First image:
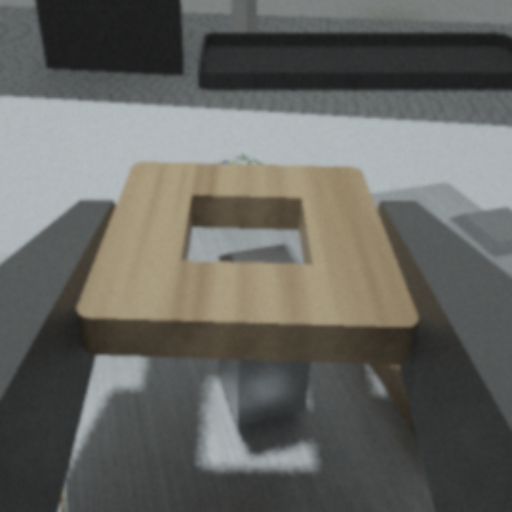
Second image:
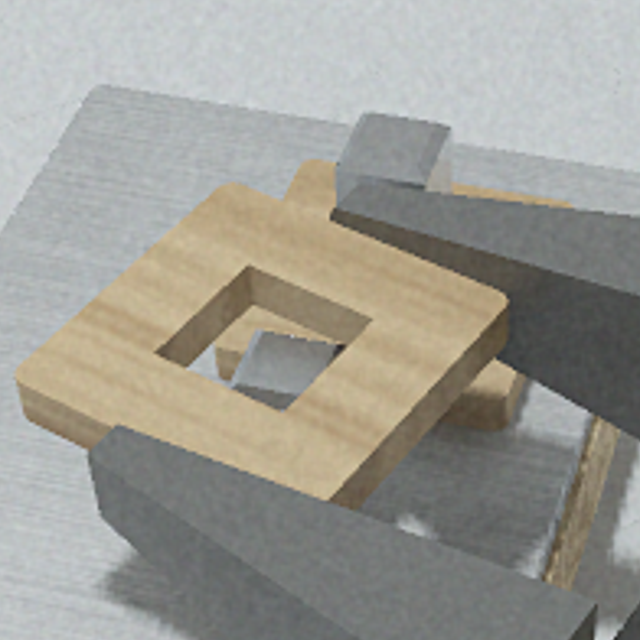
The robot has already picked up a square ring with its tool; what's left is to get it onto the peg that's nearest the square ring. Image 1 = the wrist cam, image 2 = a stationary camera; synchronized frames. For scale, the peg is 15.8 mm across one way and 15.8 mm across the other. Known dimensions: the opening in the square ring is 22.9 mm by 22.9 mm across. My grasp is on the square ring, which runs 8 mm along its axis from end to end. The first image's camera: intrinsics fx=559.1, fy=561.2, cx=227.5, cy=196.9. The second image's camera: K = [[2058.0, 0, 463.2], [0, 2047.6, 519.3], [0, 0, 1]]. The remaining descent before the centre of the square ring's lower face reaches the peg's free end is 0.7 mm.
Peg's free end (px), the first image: (266, 264)
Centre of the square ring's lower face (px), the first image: (245, 260)
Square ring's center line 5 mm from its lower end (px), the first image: (246, 239)
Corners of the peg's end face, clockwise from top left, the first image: (229, 252), (283, 243), (305, 278), (246, 288)
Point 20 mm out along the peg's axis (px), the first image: (269, 175)
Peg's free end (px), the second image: (287, 363)
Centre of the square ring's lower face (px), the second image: (269, 376)
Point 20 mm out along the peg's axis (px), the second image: (277, 263)
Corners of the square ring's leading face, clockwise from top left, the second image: (16, 416), (232, 218), (513, 337), (312, 561)
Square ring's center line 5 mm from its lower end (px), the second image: (266, 351)
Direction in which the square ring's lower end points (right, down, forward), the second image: [0.01, 0.67, 0.75]
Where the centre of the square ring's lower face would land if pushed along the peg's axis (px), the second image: (269, 379)
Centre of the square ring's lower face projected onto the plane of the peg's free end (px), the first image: (245, 263)
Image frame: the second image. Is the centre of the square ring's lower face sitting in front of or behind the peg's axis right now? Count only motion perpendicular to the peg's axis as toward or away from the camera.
In front
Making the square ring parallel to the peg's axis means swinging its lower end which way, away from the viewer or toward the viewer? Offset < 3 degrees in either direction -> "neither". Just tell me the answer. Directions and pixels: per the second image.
neither
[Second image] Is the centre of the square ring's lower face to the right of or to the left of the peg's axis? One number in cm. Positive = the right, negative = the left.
-0.29
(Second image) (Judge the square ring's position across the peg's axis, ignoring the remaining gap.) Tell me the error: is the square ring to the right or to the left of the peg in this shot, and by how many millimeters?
To the left, 2.9 millimeters
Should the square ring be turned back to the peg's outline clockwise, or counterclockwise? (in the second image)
counterclockwise
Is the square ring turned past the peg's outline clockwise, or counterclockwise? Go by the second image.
clockwise
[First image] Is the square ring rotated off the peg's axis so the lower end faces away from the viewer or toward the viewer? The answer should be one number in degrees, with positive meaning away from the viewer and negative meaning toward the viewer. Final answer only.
0
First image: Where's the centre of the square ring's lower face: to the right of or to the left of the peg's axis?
Left
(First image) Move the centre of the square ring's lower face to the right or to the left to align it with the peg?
Right
